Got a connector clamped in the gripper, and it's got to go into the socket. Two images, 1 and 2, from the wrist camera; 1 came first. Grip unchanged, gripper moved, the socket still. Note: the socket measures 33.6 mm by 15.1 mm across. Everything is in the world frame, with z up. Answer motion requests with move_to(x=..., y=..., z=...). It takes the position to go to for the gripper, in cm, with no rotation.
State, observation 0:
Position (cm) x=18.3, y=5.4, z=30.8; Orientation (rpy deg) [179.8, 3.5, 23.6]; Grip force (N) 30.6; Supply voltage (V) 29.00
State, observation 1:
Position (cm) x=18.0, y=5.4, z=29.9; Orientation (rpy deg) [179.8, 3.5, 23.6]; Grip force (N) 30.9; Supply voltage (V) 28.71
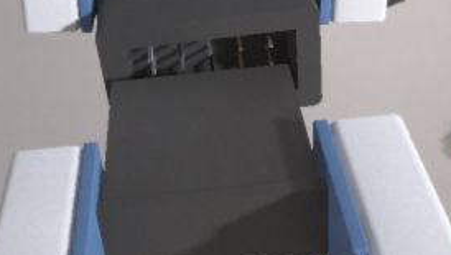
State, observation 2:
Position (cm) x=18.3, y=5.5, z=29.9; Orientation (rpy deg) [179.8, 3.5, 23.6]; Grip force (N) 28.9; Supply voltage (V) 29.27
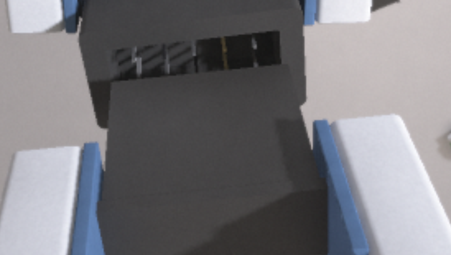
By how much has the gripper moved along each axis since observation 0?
x=0.0, y=0.1, z=-0.9

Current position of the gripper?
x=18.3, y=5.5, z=29.9

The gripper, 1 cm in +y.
move_to(x=18.3, y=6.5, z=29.9)
